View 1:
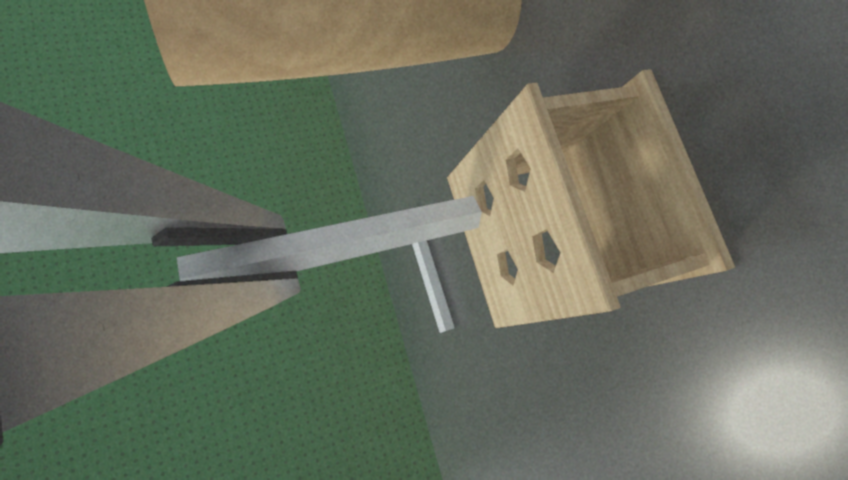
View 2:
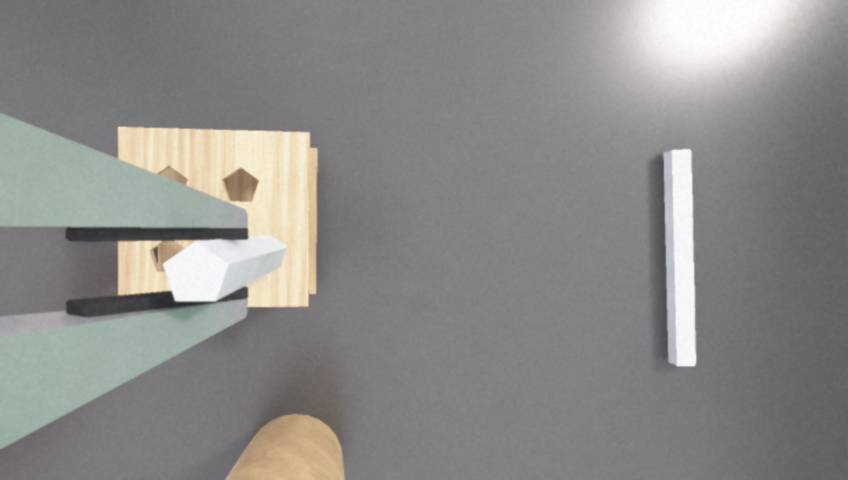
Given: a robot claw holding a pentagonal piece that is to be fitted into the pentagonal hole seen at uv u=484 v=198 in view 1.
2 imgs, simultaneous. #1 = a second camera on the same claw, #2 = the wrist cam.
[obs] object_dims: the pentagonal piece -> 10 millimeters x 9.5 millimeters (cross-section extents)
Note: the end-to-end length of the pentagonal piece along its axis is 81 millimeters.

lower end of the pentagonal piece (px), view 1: (473, 211)
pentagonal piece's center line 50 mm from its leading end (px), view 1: (310, 248)
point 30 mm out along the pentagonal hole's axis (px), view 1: (386, 219)
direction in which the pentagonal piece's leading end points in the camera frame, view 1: [0.92, -0.22, 0.33]
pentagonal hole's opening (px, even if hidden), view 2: (240, 256)
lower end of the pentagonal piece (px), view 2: (270, 252)
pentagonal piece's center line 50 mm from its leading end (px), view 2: (236, 262)
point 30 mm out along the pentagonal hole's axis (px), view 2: (216, 262)
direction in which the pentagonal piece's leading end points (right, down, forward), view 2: [-0.12, -0.02, 0.99]
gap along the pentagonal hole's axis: 0.2 mm
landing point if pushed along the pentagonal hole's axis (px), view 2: (270, 252)
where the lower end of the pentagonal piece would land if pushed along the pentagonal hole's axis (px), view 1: (473, 211)
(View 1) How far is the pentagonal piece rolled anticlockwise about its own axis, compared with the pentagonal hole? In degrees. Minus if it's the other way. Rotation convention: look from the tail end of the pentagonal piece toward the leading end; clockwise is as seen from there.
0
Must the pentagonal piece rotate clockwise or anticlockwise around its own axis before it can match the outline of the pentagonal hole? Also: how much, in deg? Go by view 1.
0°
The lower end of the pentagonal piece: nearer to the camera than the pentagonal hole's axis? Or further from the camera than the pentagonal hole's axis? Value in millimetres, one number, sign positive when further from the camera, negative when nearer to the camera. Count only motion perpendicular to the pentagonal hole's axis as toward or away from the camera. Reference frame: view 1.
+8.2
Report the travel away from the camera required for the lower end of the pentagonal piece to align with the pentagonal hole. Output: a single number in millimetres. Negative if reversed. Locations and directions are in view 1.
-8.2
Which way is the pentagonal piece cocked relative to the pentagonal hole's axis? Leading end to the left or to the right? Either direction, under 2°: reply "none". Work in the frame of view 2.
none
